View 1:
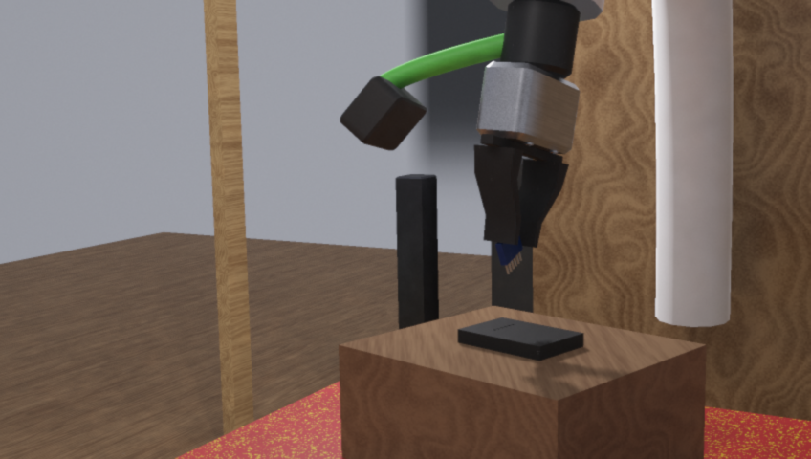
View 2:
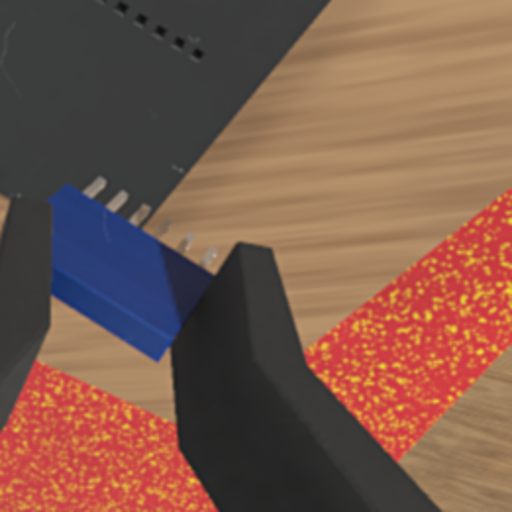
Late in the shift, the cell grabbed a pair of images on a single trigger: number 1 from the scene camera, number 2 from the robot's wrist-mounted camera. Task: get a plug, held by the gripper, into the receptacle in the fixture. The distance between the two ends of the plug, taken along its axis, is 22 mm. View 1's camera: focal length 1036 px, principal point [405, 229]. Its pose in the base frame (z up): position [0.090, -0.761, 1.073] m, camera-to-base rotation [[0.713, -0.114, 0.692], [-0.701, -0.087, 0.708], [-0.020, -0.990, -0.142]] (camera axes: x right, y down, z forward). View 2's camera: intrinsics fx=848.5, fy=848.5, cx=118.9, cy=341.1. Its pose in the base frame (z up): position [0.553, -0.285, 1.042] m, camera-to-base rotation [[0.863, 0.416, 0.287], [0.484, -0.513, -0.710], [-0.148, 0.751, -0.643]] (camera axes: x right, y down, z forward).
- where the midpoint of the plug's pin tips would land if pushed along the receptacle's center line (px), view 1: [515, 325]

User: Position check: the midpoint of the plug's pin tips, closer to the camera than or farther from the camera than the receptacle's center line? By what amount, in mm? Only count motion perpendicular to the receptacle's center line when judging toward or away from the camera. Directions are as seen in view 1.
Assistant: farther, 4 mm

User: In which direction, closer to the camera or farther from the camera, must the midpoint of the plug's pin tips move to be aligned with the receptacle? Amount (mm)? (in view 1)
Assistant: closer, 4 mm

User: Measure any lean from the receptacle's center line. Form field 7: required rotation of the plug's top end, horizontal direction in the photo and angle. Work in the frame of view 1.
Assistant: Right, 14°

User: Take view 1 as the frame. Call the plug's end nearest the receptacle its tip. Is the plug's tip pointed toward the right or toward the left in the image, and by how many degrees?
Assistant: Toward the right, 14°
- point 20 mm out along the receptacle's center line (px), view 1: [503, 295]
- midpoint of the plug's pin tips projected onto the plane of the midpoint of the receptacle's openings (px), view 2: [184, 64]
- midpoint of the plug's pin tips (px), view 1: [514, 267]

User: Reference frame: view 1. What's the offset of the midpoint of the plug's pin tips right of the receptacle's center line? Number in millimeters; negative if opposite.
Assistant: +7

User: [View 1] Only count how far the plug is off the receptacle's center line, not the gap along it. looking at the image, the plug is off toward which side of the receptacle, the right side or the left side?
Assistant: the right side
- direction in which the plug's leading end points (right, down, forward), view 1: [0.28, 0.89, 0.35]
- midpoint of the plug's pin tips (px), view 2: [157, 215]
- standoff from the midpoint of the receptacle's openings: 37 mm
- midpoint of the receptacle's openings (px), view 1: [504, 327]
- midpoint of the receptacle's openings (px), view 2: [150, 26]
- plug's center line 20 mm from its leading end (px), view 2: [89, 292]
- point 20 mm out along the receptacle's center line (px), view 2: [133, 99]
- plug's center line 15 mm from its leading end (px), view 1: [509, 245]

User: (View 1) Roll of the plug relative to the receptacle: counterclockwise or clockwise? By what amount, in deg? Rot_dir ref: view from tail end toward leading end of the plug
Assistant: counterclockwise, 11 deg

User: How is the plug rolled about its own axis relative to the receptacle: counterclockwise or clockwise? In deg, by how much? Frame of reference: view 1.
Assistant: counterclockwise, 11 deg
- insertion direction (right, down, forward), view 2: [0.15, -0.75, 0.64]

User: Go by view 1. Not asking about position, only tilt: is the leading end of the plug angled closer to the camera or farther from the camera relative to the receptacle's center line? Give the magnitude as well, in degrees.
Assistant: farther, 15 deg

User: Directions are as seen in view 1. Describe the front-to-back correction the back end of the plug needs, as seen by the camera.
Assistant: Leaning away from the camera
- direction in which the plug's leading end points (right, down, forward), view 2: [0.42, -0.55, 0.72]

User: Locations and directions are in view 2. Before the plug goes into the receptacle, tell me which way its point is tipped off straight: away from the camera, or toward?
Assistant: Away
